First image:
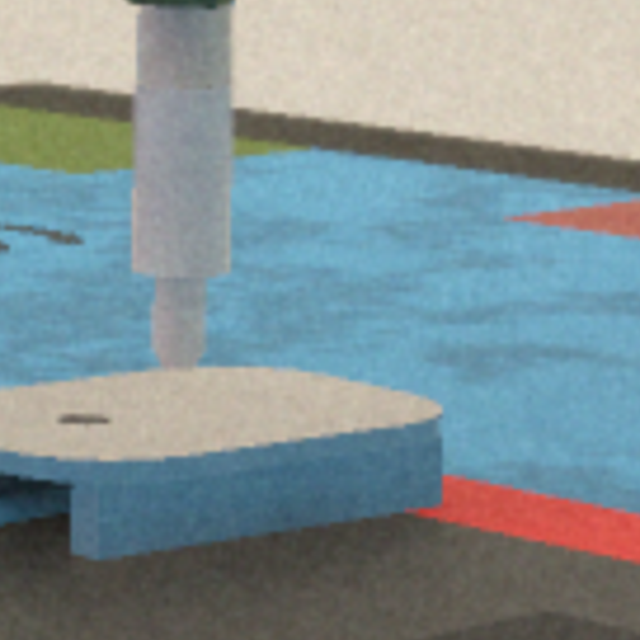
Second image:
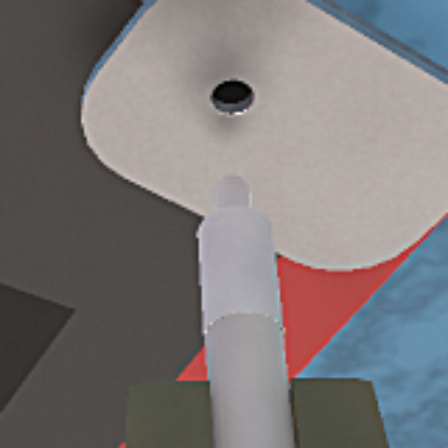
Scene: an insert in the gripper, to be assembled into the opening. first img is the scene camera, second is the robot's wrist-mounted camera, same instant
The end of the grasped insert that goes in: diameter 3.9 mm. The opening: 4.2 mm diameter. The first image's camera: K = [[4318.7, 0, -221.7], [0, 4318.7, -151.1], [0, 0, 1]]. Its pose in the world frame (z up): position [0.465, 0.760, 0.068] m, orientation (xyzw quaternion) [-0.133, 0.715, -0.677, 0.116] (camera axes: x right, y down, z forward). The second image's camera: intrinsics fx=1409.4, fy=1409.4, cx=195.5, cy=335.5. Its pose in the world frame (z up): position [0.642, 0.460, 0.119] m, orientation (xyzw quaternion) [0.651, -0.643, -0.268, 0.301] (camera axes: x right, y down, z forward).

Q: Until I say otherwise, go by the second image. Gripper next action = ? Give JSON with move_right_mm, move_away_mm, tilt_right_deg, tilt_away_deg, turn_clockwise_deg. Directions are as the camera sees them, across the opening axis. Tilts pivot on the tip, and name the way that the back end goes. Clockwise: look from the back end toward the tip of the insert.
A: {"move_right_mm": 0.9, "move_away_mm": -7.3, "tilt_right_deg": 0, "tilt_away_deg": 0, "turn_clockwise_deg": 0}
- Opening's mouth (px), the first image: (83, 419)
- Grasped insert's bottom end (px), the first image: (178, 366)
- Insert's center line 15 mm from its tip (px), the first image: (182, 166)
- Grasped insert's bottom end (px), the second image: (231, 183)
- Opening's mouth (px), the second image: (232, 98)
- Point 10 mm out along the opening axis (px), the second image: (238, 163)
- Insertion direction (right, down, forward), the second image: [-0.04, -0.74, 0.67]
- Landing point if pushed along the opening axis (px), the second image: (228, 154)
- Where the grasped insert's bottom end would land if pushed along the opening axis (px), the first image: (177, 426)
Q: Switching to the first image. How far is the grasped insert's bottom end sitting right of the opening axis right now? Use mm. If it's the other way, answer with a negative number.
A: 7.0
